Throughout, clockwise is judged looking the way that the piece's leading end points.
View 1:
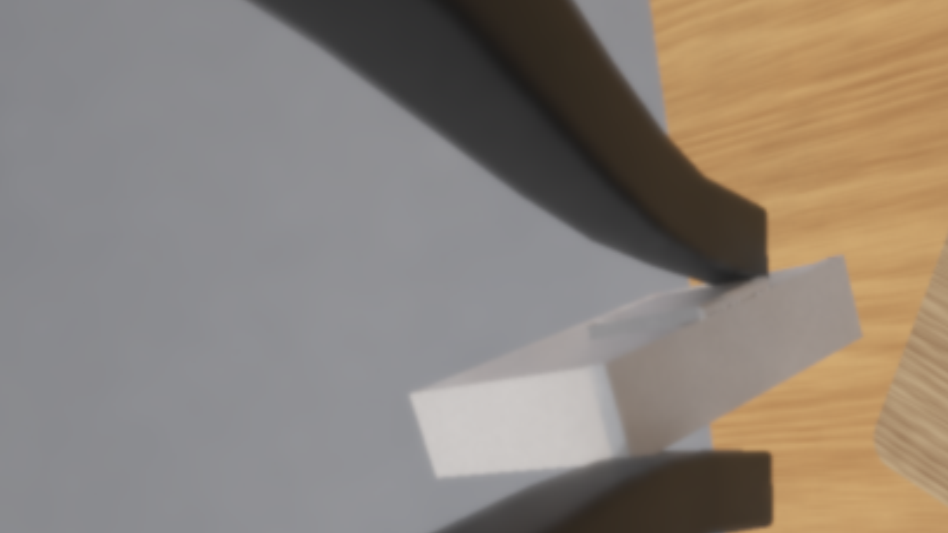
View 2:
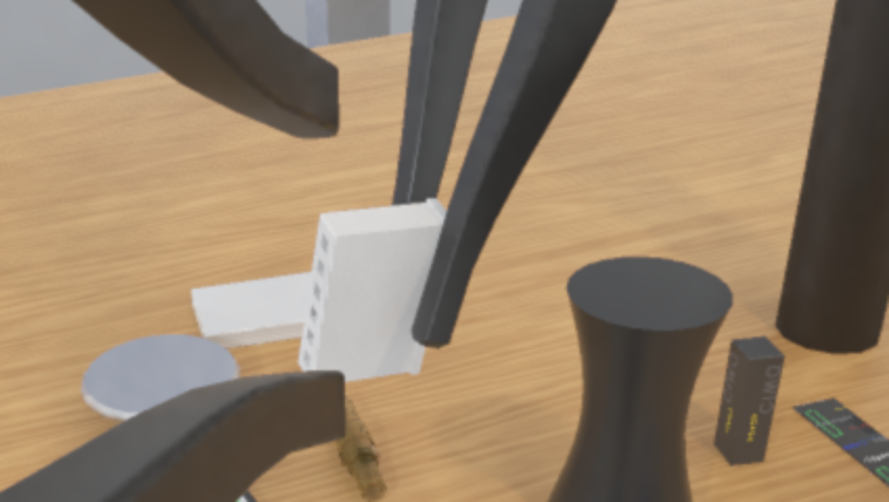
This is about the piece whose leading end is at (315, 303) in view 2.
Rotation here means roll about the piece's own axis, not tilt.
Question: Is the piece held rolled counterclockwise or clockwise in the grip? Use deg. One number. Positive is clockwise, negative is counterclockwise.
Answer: -19
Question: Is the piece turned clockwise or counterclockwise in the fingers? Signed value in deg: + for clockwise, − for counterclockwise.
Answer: -19
